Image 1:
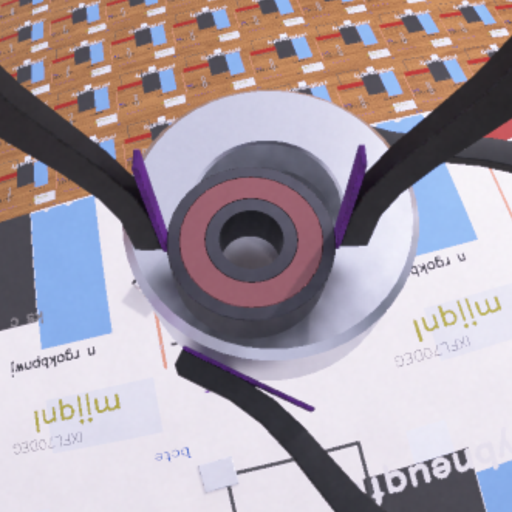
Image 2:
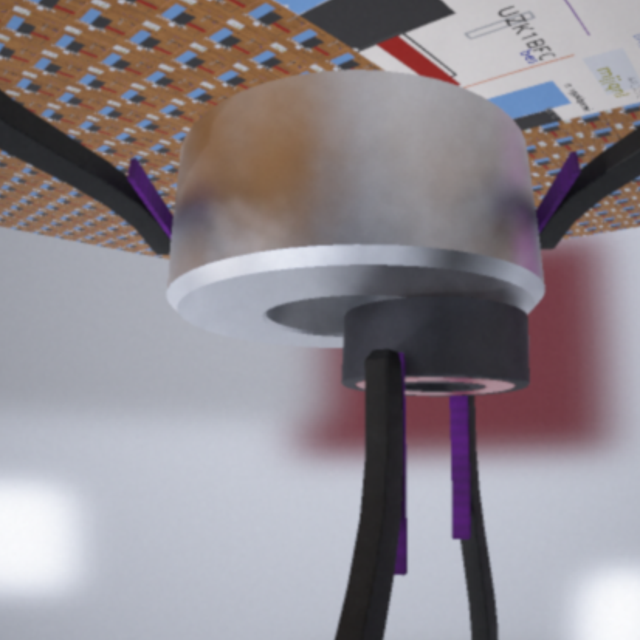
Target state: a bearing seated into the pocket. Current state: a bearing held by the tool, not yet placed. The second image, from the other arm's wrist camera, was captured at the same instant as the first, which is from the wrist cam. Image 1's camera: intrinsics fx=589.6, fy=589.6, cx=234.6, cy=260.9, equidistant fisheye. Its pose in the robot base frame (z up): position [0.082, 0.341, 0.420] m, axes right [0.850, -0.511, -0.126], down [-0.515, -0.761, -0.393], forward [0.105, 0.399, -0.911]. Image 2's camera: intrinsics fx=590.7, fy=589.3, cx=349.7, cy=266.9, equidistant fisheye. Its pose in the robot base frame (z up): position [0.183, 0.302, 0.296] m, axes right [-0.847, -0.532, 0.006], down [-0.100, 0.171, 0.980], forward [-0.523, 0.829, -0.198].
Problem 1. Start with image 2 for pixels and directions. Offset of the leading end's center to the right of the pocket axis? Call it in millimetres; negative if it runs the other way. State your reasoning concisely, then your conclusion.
Leading end at (436, 320), pocket at (357, 319)
Gap along the axis ≈ 1.2 mm
Pushed straight in, it lands at (435, 315)
Its miss has a component of 78.2 px to the right
Scale that way ≈ 4.6 px/mm
Offset = 78.2 / 4.6 = 17.0 mm
So: +17.0
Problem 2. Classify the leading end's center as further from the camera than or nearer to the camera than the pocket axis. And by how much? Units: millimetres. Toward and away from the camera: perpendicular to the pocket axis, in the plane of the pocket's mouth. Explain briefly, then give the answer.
Image 2: leading end at (436, 320), pocket at (357, 319)
Image 1: leading end at (250, 263), pocket at (267, 206)
Let g be the gap along the axis, d the offset away from image 2's camera, and s the offset to the right in image 2
s ≈ 17.0 mm
In image 2 it looks 0.5 mm out along the axis: 0.98 g + 0.22 d - 0.01 s = 0.5
In image 1 it looks -3.8 mm across the axis (right is positive): -0.95 d - 0.32 s = -3.8
Solving: g = 1.1 mm, d = -1.7 mm
So: Nearer, 1.7 mm
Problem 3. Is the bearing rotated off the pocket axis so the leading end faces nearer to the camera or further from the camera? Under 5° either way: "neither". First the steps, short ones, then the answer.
If it were straight, the bearing would be seen about 78° from end-on
It's seen about 77° from end-on
Its tail end leans 78 - 77 = 1° nearer to the camera, so its leading end points further from the camera
So: neither
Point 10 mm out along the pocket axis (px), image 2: (358, 364)
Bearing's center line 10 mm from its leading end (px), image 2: (435, 366)
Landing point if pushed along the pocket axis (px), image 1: (250, 264)
